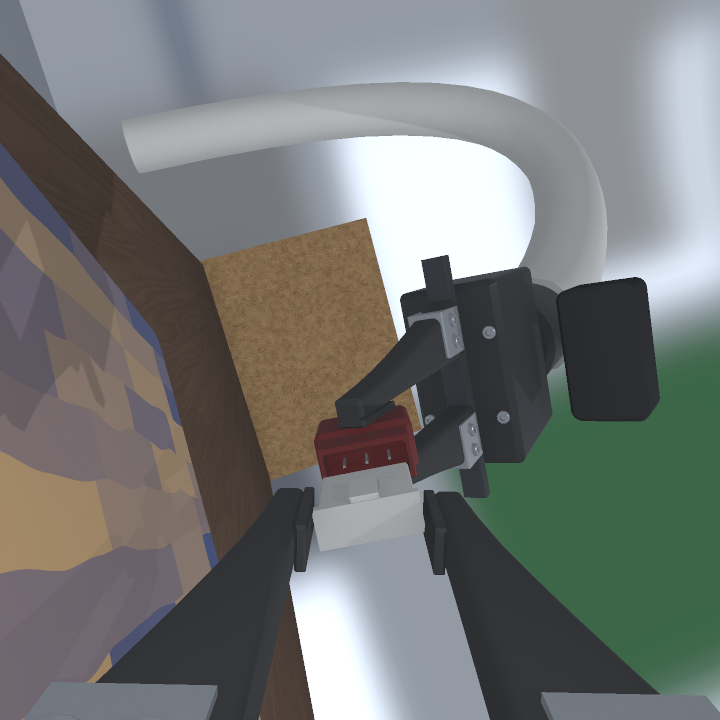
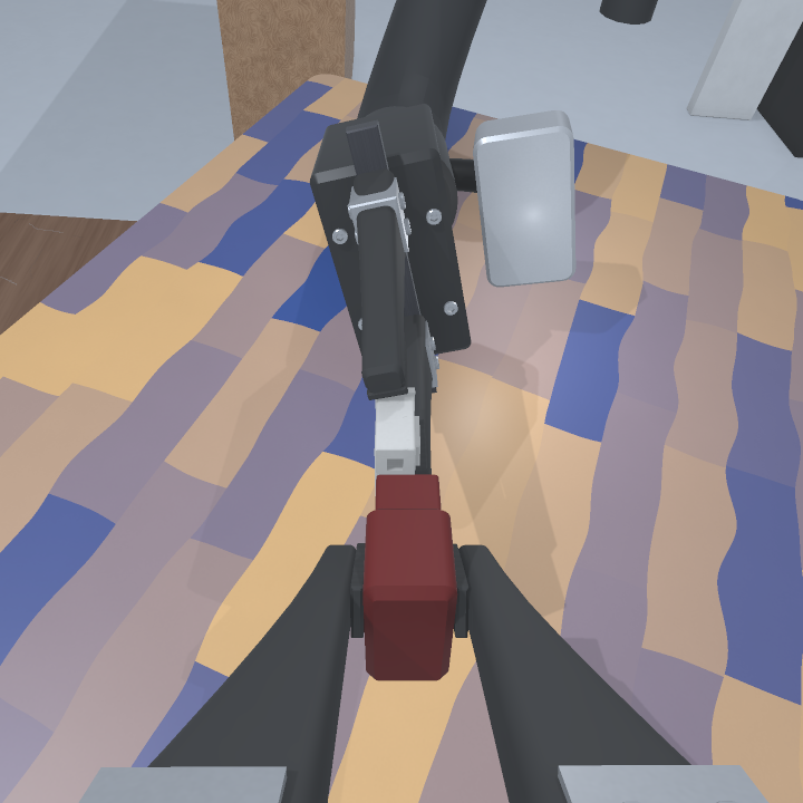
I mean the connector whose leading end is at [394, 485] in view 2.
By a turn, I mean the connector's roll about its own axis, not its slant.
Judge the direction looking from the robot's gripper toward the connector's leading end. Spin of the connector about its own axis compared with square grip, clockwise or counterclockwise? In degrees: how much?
Counterclockwise, 13°
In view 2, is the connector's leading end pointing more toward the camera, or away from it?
Toward
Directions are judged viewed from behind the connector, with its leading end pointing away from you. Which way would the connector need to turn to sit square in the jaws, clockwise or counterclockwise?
Clockwise
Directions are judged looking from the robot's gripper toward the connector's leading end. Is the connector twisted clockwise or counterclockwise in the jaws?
Counterclockwise
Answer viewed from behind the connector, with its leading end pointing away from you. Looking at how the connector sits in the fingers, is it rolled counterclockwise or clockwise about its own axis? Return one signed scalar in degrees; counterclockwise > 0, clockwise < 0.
13
